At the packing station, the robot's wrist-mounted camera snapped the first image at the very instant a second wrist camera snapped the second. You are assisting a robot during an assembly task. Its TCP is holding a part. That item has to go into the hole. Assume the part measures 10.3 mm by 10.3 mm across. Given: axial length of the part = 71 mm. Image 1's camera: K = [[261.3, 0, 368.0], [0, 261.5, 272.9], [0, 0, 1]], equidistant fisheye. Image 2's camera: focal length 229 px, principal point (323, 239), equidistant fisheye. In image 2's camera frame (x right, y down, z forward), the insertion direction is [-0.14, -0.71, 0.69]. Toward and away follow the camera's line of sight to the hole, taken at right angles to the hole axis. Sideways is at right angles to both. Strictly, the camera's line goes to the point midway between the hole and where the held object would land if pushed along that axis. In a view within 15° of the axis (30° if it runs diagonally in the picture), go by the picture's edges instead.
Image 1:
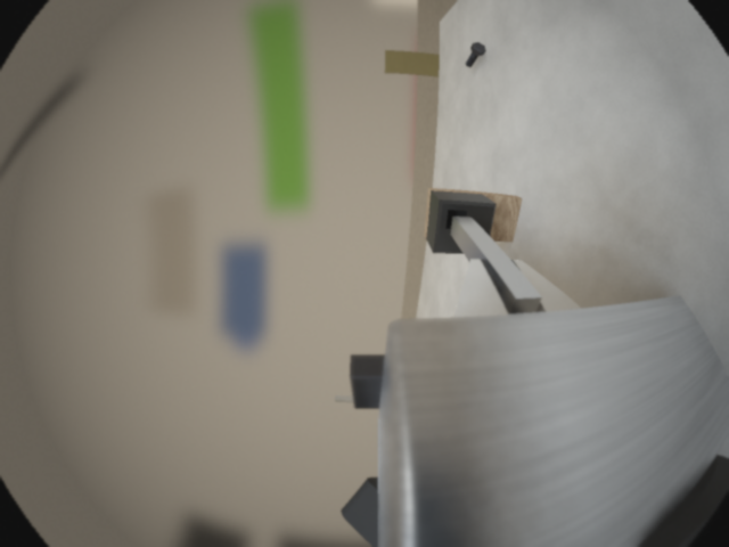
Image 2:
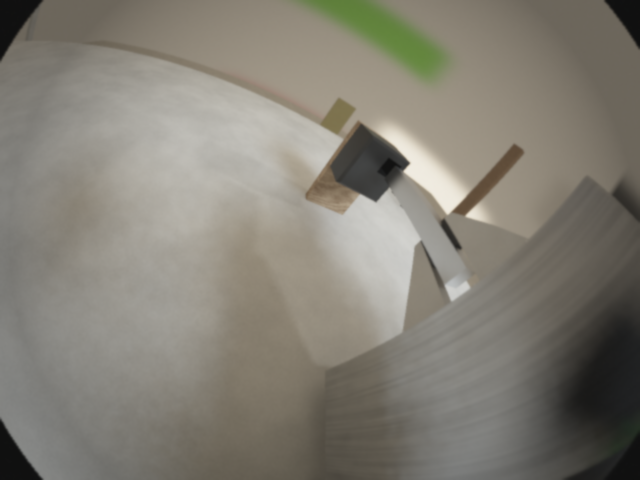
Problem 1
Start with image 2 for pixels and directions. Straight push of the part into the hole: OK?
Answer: Yes. It's lined up and straight, so guide it straight in.
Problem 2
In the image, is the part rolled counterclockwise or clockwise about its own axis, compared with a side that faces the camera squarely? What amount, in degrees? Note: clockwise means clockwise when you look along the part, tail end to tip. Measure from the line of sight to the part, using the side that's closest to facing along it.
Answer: counterclockwise, 16 degrees
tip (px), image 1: (460, 225)
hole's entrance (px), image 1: (456, 219)
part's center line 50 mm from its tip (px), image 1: (499, 275)
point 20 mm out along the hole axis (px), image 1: (468, 233)
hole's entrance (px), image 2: (389, 169)
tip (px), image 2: (395, 176)
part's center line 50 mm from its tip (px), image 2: (438, 238)
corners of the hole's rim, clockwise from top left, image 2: (388, 157), (401, 166), (389, 180), (376, 171)
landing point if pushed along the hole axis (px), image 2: (389, 168)
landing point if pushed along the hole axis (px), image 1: (455, 219)
